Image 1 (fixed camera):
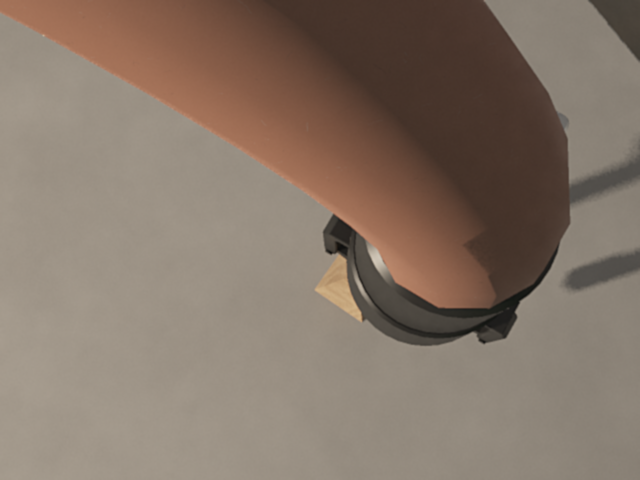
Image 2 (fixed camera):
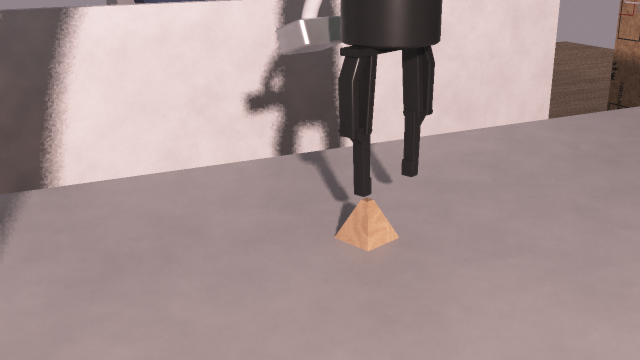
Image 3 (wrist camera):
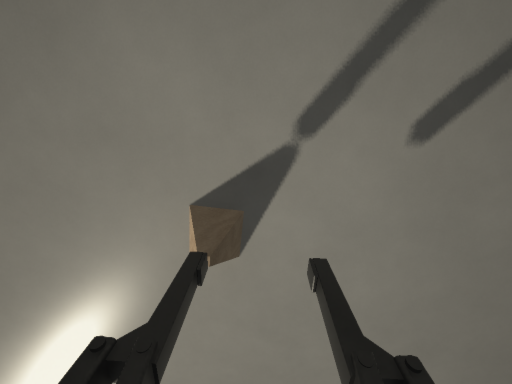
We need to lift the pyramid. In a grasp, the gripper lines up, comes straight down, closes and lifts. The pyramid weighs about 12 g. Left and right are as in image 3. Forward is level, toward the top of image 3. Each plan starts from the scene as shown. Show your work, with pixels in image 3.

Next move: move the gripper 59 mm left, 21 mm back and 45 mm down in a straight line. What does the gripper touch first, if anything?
Path of the gripper's tip: [257, 263] to [184, 246]
Height above the table: 38 mm to -7 mm
After 7 mm, a finger hits the pyramid at [198, 265].
Answer: The pyramid

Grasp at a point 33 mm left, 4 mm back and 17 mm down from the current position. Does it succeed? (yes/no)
Open fingertips: [163, 246] and [250, 251]
Their height above the table: 21 mm
Way in: clear.
The fingers overlap it by 13 mm from their tips.
Width at the pads: 18 mm
Once gripped, the pads press on it about 25° from head-on.
Weight: about 12 g
Center of mass: [212, 239], 1 mm horizontally from the middle of where it's gripped
The pads can hold that.
Answer: yes

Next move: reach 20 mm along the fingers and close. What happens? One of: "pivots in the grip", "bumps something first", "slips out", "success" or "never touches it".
Open fingertips: [215, 240] and [302, 245]
Their height above the table: 18 mm
Way in: a finger hits the pyramid at [207, 262].
Answer: bumps something first

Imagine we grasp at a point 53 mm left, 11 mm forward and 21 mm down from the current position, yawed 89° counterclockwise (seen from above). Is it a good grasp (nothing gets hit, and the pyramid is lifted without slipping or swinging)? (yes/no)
Open fingertips: [179, 262] and [173, 184]
Their height above the table: 17 mm
Way in: clear.
Between the pads: nothing. They close 4 mm to the side of it.
Answer: no

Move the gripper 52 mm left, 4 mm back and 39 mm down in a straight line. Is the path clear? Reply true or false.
Path of the gripper's tip: [257, 263] to [189, 231]
Height above the table: 38 mm to -1 mm
After 7 mm, a finger hits the pyramid at [199, 263].
Answer: false

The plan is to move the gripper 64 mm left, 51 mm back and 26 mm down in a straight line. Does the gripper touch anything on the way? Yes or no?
Path of the gripper's tip: [257, 263] to [173, 295]
Height above the table: 38 mm to 12 mm
Nothing is in the way.
Answer: No

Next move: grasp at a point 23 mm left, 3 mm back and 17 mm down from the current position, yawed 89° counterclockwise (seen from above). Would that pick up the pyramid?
Open fingertips: [222, 284] and [222, 209]
Their height above the table: 21 mm
Way in: clear.
The fingers overlap it by 13 mm from their tips.
Width at the pads: 18 mm
Once gripped, the pads press on it about 25° from head-on.
Weight: about 12 g
Center of mass: [212, 239], 6 mm horizontally from the middle of where it's gripped
The pads can hold that.
Answer: Yes.

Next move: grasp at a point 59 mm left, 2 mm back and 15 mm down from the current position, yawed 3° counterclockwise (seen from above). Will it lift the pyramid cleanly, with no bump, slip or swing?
Open fingertips: [122, 247] and [209, 248]
Their height above the table: 23 mm
Way in: a finger hits the pyramid at [206, 266].
Answer: No.
